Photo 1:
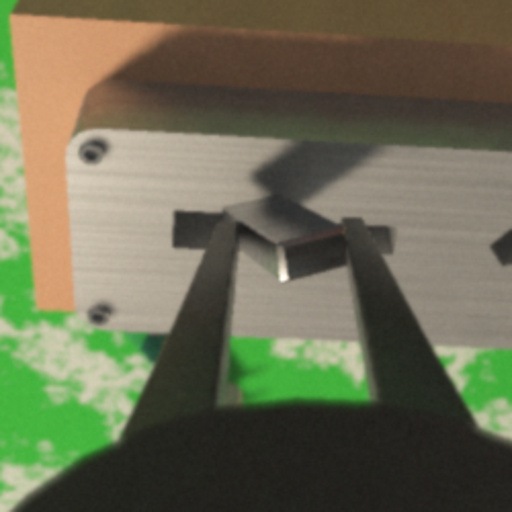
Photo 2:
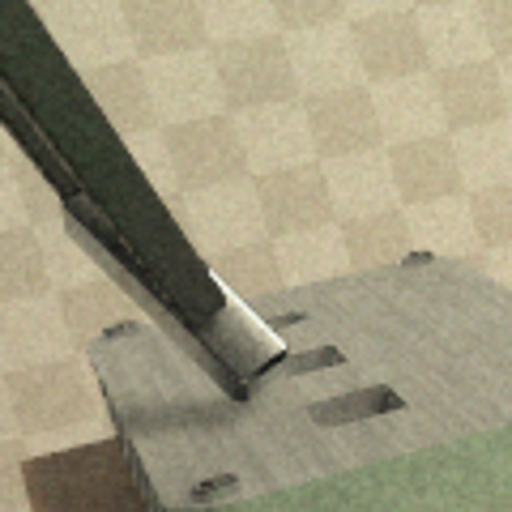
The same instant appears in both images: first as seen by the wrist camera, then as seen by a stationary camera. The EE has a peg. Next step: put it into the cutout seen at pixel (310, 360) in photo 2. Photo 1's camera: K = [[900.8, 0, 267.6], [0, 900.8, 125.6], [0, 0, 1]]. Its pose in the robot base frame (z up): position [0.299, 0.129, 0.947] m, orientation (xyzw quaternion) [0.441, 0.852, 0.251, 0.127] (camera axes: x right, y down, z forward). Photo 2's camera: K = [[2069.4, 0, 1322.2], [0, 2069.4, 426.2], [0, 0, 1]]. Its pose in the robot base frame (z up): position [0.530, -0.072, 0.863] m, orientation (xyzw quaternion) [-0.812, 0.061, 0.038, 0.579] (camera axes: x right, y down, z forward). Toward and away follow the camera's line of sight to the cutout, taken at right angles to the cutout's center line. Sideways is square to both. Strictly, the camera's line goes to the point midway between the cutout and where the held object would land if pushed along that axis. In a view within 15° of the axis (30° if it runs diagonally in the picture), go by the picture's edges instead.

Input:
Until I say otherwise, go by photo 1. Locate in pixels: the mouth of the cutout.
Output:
(363, 239)
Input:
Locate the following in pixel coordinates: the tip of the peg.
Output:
(252, 216)
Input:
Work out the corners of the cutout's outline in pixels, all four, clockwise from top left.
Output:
(333, 222), (398, 226), (393, 255), (329, 252)
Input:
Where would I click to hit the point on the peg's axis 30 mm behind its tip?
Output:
(312, 253)
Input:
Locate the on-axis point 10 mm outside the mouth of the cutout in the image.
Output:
(368, 270)
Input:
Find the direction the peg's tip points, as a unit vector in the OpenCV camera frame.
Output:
[-0.37, -0.13, 0.92]
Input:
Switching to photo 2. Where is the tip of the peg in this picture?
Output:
(266, 379)
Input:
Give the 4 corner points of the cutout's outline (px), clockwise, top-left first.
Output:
(272, 359), (332, 344), (350, 361), (287, 377)
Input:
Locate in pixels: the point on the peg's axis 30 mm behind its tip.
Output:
(92, 205)
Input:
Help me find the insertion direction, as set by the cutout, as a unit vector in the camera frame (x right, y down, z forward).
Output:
[0.13, 0.94, 0.33]
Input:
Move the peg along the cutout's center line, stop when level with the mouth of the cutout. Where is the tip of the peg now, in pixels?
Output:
(276, 410)
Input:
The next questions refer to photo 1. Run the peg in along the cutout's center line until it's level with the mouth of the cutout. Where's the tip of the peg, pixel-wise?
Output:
(253, 203)
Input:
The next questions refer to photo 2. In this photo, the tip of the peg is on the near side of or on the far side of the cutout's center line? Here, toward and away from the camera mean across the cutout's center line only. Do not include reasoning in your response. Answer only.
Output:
Near side
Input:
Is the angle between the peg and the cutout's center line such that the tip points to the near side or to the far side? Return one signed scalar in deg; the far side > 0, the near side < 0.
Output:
-20
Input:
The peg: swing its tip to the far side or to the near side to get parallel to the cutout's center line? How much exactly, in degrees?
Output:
Far side, 20°
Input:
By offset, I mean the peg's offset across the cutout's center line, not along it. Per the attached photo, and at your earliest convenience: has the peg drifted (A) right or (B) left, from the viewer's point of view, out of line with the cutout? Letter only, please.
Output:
B
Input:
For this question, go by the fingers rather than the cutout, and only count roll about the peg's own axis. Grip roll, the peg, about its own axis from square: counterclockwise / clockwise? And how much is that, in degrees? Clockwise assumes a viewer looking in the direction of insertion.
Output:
Counterclockwise, 5°
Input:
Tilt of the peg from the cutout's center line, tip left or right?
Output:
Right
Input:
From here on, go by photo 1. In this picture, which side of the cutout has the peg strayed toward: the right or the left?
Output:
It has strayed toward the left.
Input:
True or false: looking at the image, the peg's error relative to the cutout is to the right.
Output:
False
